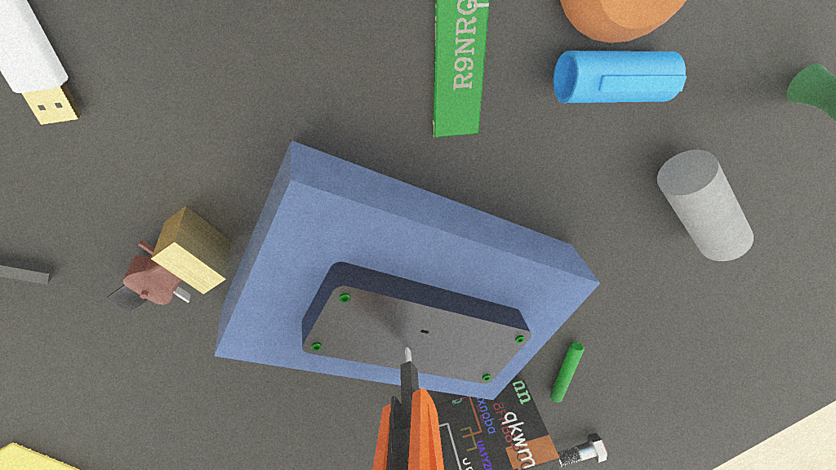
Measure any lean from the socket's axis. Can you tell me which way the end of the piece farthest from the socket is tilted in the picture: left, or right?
Left
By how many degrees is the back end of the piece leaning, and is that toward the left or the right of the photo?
8°, toward the left.
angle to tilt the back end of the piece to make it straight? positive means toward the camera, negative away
-7°
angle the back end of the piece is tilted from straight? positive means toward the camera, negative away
+7°
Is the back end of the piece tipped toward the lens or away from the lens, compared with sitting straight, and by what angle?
Toward the lens, 7°
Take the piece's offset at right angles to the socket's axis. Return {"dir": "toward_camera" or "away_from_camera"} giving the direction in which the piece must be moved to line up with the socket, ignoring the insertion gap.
{"dir": "toward_camera"}
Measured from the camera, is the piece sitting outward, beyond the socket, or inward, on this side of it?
Outward
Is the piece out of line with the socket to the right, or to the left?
left
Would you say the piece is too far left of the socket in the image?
Yes
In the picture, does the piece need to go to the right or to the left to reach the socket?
It needs to go to the right.
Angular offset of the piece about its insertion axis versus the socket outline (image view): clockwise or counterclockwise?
clockwise
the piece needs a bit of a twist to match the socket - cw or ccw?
ccw
